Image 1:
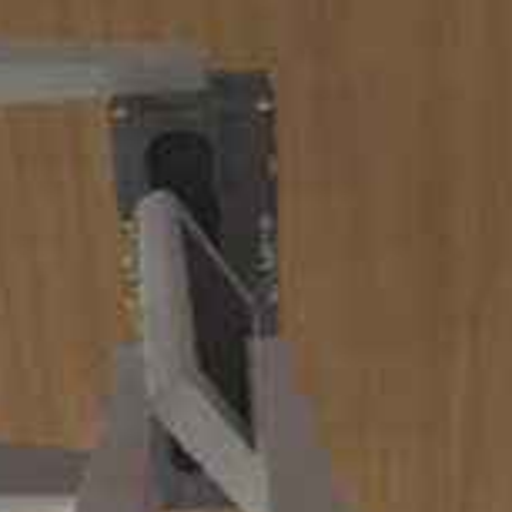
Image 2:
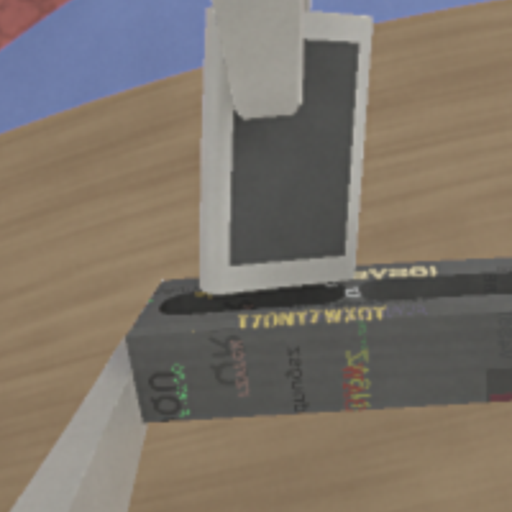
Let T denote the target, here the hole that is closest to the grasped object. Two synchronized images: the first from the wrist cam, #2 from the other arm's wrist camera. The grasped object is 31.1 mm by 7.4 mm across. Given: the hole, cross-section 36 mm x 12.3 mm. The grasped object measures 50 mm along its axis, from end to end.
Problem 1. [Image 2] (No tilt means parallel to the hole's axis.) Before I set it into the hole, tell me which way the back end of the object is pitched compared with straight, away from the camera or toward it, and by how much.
Away from the camera by 2°

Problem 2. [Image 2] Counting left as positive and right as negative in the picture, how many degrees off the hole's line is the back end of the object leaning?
-8°

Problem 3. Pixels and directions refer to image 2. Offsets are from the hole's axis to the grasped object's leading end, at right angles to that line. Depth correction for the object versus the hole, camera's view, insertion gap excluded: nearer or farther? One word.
nearer

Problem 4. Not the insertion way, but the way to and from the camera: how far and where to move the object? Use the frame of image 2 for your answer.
1 mm closer to the camera

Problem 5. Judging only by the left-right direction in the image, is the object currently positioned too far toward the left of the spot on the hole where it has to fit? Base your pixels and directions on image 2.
No

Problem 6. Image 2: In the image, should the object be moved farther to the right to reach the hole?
No
